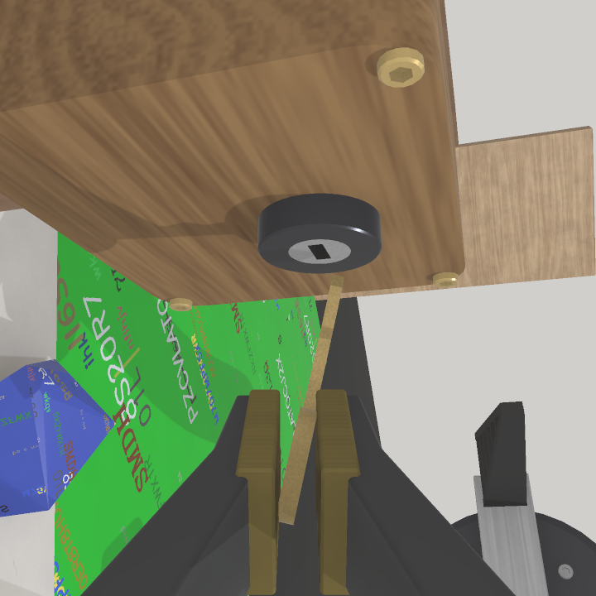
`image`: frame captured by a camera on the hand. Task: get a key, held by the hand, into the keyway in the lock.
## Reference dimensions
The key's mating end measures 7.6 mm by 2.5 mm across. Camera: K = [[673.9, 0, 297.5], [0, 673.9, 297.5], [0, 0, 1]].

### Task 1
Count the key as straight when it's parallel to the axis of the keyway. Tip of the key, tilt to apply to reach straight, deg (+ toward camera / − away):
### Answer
-3°

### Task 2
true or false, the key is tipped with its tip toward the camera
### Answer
true

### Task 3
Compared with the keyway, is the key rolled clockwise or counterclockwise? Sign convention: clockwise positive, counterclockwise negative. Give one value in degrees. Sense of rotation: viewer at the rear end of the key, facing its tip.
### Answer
16

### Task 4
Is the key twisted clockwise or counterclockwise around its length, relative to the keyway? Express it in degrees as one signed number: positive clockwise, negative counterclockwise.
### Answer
16

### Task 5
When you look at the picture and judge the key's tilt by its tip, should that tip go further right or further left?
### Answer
The tip should go further left.

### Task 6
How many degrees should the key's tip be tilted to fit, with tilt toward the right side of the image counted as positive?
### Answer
-13°
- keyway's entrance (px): (319, 252)
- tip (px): (338, 277)
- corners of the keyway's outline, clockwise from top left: (307, 245), (322, 243), (331, 258), (316, 259)
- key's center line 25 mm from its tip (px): (313, 390)
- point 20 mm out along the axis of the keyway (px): (320, 340)
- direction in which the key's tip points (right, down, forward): [0.22, -0.94, 0.25]
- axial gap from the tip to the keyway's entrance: 5.6 mm
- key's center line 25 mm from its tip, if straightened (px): (340, 391)
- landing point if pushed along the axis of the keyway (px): (338, 253)
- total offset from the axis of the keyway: 4.1 mm
